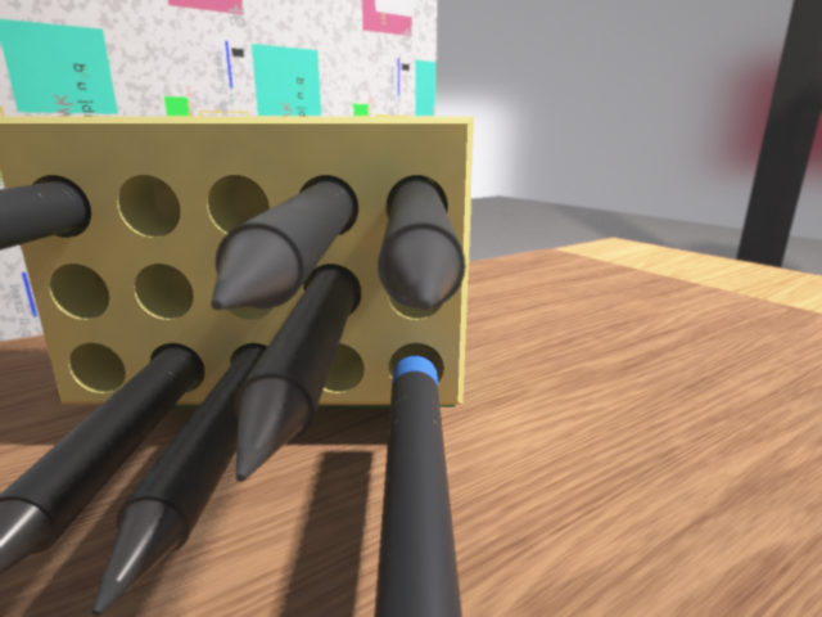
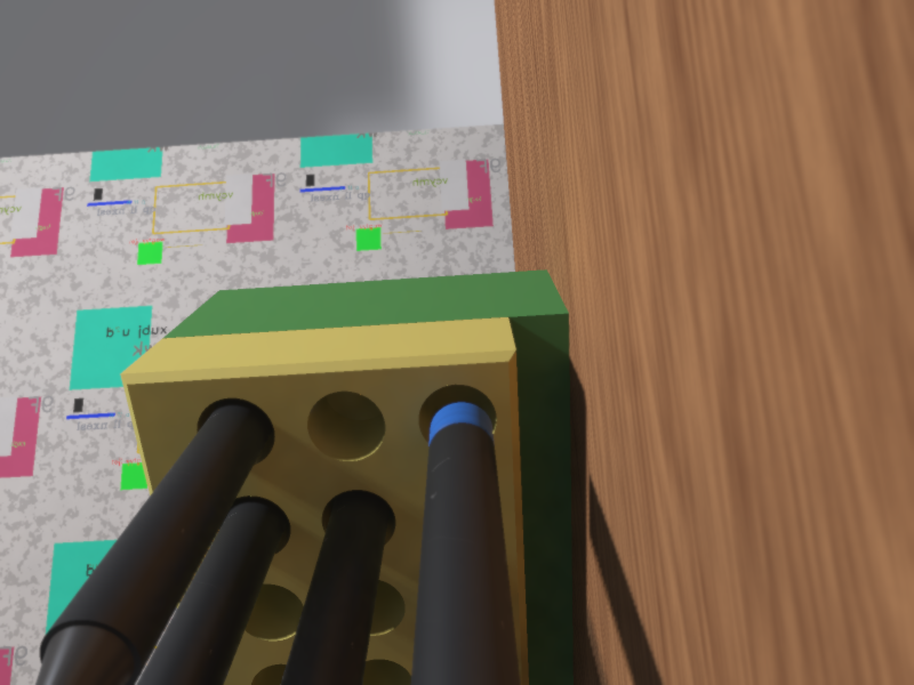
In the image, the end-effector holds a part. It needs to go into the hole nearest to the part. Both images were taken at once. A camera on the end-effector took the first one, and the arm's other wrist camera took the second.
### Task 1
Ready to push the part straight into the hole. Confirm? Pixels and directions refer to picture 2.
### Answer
Yes. It's lined up and straight, so push it straight in.
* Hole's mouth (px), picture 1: (416, 368)
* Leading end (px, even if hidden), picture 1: (414, 375)
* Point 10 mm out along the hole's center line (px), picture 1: (416, 383)
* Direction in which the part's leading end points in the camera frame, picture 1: [0.00, -0.33, 0.94]
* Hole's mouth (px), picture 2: (457, 420)
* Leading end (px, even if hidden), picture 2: (461, 428)
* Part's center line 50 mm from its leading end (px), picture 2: (463, 573)
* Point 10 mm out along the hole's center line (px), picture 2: (457, 441)
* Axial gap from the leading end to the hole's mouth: 3.2 mm
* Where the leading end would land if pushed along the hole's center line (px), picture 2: (461, 422)
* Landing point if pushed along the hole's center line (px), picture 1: (414, 370)
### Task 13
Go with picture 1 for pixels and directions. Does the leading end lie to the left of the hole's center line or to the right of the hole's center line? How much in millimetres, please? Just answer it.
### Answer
Left, 0.6 mm
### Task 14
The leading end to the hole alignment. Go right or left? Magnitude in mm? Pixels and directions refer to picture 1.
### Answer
Right, 0.6 mm
